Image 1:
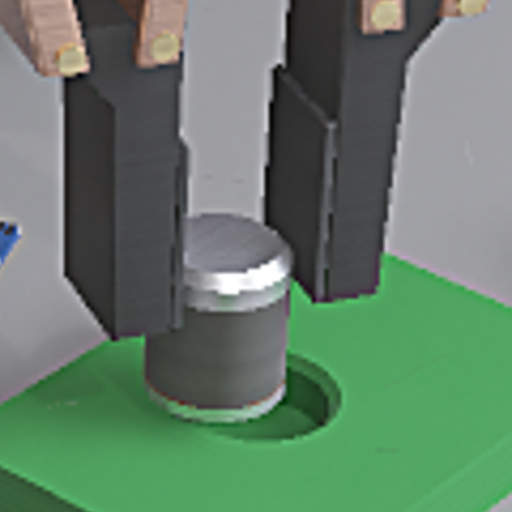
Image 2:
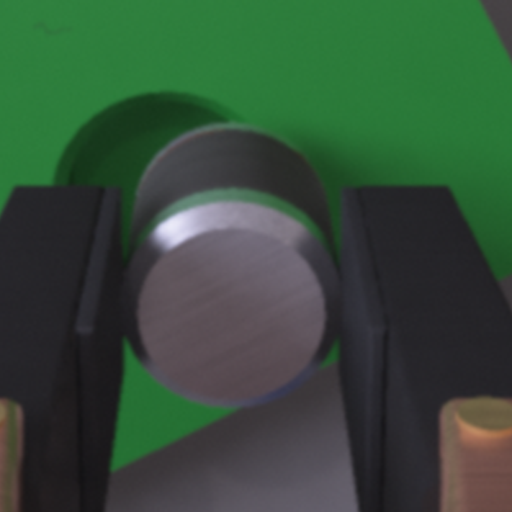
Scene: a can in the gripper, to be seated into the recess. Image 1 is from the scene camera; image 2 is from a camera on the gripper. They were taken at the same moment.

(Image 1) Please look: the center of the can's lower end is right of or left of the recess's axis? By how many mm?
left, 7 mm
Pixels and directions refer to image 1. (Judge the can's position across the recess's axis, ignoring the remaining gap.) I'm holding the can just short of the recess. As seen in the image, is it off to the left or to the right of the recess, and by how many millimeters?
To the left, 7 mm
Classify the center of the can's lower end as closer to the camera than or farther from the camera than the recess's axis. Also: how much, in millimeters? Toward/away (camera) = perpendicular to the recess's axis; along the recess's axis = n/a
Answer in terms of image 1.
closer, 3 mm
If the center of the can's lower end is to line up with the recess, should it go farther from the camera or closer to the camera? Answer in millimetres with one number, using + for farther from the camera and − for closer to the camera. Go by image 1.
3
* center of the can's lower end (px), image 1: (212, 393)
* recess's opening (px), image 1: (255, 393)
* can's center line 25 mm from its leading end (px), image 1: (220, 261)
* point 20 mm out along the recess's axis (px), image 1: (262, 288)
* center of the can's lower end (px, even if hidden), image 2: (231, 208)
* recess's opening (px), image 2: (168, 203)
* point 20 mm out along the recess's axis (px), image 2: (160, 273)
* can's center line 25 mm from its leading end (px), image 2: (231, 300)
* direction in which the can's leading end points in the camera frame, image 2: [0.00, -0.23, 0.97]
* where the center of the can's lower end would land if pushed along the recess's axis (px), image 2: (231, 203)
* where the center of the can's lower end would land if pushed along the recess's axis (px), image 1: (212, 401)
